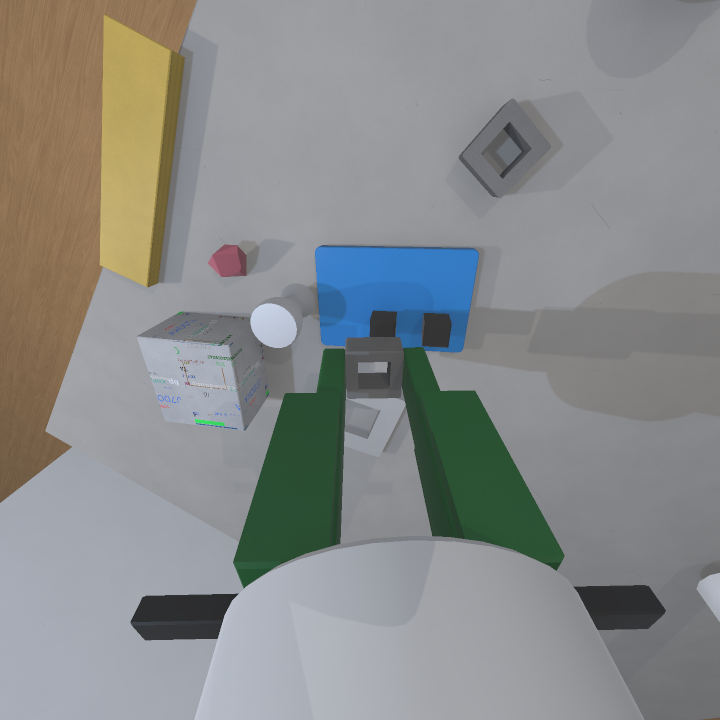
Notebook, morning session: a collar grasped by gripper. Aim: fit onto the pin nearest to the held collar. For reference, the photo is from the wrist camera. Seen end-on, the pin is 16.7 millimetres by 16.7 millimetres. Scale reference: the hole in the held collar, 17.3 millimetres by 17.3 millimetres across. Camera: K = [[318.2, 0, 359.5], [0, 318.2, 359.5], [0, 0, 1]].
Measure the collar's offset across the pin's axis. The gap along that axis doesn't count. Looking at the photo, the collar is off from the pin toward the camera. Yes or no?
No
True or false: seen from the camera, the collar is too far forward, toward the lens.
False
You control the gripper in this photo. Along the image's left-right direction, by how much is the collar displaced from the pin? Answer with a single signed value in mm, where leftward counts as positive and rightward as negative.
+2.6 mm
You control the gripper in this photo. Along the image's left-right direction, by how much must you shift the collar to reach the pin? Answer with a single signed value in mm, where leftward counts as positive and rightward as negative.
-2.6 mm
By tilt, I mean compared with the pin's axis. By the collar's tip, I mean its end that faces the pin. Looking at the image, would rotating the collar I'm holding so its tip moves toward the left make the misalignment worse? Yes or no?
Yes
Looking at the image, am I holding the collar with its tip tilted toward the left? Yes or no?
Yes
